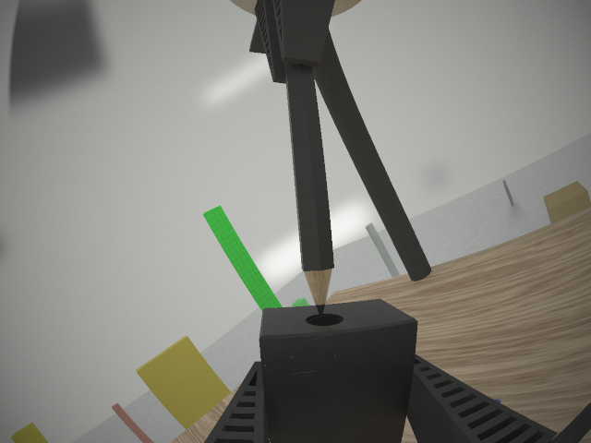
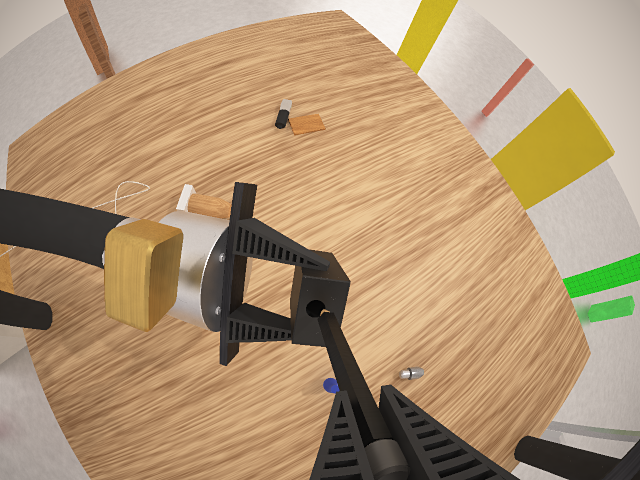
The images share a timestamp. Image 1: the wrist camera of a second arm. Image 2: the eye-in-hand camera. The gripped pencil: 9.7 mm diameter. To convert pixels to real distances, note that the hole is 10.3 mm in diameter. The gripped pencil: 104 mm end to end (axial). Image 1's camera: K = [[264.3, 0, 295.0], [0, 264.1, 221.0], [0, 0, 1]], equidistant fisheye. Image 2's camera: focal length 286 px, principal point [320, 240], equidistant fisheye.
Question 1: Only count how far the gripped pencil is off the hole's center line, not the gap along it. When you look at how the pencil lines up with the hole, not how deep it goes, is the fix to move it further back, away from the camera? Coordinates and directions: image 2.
No

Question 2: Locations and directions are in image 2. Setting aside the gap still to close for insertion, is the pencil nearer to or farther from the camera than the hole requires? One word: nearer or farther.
farther

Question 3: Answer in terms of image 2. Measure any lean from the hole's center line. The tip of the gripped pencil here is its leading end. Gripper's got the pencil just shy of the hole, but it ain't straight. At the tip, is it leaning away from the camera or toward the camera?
Away

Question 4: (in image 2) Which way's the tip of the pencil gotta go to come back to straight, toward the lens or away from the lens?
Toward

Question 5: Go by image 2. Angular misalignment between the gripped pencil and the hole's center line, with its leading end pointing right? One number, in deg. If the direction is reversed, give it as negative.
-2

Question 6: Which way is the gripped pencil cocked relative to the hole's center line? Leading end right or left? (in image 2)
left

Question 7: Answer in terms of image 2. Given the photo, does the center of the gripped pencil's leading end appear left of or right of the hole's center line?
right

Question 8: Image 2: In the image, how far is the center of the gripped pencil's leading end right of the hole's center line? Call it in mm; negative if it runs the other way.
4

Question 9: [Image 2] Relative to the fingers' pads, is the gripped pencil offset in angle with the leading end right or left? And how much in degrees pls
left, 3°

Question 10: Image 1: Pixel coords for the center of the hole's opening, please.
[324, 319]

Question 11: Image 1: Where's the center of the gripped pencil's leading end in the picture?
[321, 314]

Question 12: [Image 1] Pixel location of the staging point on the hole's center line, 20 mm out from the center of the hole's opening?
[322, 246]

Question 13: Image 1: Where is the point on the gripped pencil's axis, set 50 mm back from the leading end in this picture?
[306, 142]

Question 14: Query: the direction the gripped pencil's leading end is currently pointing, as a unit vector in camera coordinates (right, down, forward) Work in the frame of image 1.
[0.08, 1.00, -0.06]

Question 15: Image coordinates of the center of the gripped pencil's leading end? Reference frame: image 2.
[323, 309]

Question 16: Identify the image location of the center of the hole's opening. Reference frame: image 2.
[315, 308]

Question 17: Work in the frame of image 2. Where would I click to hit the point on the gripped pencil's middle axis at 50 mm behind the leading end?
[342, 360]

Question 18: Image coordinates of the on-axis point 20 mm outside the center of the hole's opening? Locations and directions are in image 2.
[319, 326]

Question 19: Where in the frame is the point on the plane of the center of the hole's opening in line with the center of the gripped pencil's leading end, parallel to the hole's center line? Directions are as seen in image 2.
[323, 309]

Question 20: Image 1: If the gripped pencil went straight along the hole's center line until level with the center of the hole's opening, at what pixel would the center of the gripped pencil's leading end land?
[321, 315]

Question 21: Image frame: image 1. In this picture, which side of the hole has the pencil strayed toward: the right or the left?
It has strayed toward the left.
